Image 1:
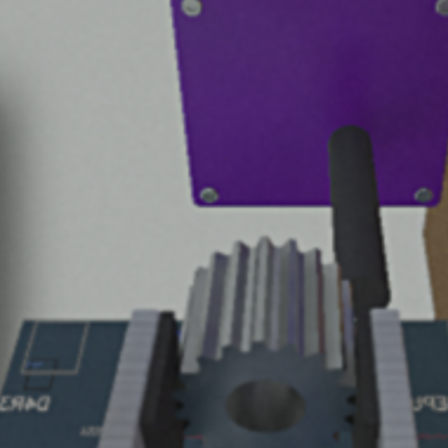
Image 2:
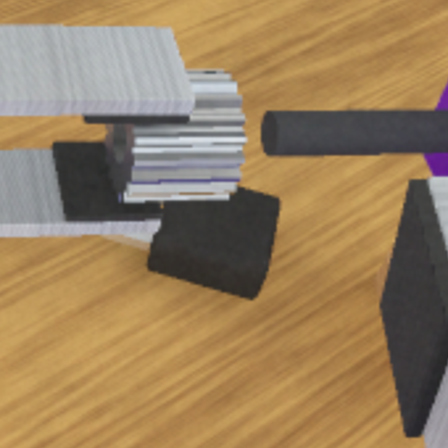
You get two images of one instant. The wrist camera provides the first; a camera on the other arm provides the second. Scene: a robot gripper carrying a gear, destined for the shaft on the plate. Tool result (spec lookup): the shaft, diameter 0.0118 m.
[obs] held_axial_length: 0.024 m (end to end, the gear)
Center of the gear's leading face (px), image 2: [223, 134]
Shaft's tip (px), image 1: [363, 298]
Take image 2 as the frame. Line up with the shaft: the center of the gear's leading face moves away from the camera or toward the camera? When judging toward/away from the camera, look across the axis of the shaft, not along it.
Away
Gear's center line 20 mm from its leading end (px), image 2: [135, 135]
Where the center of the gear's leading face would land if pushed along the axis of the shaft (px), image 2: [312, 133]
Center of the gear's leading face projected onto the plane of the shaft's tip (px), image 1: [274, 227]
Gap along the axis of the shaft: 21.3 mm
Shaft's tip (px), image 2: [269, 133]
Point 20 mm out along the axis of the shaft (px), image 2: [193, 134]
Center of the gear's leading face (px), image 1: [270, 301]
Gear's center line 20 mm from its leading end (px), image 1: [266, 388]
